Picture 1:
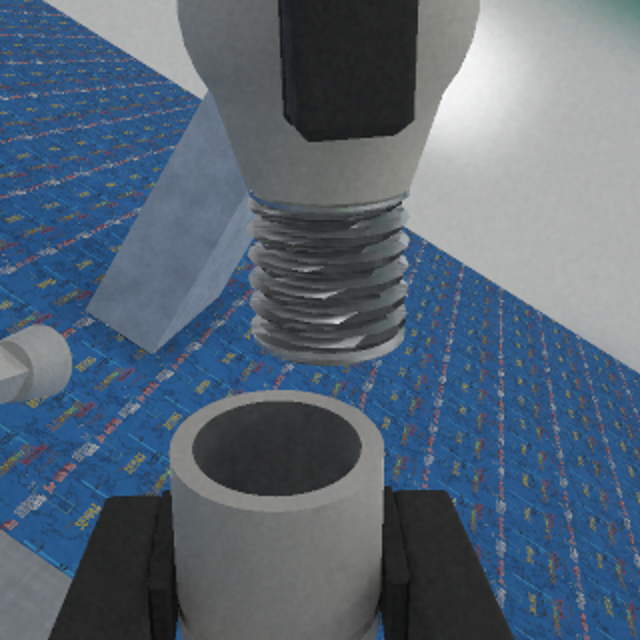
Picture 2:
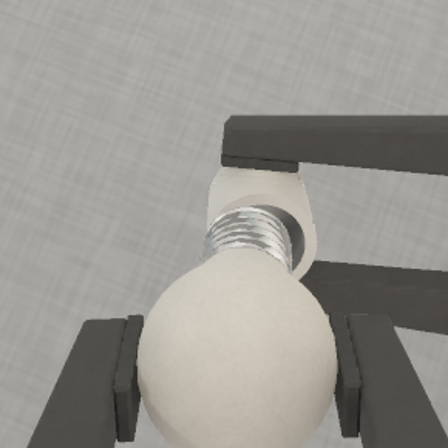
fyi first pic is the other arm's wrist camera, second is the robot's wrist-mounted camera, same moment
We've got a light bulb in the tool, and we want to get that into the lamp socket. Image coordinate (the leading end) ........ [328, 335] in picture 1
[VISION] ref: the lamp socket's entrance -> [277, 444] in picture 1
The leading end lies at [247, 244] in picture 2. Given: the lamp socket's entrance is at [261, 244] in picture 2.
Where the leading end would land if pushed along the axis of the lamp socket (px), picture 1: [327, 424]

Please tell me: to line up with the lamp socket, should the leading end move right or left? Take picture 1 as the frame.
Left

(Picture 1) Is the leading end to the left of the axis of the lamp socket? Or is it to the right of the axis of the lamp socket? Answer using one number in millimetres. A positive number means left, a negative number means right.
-6
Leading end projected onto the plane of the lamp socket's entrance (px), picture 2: [246, 218]
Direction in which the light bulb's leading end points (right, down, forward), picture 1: [0.01, 0.96, 0.28]

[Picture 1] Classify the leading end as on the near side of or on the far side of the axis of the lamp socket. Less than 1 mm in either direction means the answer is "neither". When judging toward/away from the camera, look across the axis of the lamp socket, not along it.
Far side

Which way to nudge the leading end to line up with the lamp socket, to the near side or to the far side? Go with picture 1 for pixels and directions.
Near side
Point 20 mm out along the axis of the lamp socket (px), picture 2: [266, 297]

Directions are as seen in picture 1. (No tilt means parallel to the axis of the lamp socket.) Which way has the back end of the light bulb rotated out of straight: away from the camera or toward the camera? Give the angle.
Away from the camera, 4°

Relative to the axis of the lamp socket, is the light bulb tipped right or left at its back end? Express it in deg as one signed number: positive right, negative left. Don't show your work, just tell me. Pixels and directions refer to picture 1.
0
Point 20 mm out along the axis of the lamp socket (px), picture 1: [274, 273]

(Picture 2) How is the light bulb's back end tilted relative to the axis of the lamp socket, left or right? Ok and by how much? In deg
Left, 4°
